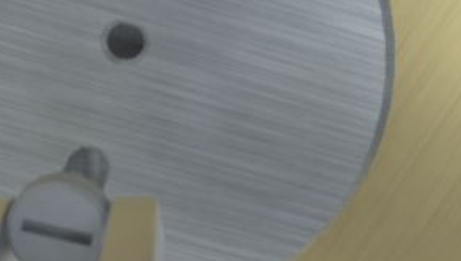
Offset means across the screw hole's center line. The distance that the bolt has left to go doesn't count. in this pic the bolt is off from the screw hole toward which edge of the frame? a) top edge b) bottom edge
b
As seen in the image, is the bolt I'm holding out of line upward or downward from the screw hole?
downward
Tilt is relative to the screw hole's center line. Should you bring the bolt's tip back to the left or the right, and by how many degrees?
The right, 2.0°
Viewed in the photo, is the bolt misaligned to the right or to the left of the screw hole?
Right
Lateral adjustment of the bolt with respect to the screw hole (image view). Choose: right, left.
Left
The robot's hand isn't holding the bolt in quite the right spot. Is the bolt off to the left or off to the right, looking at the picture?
It's off to the right.
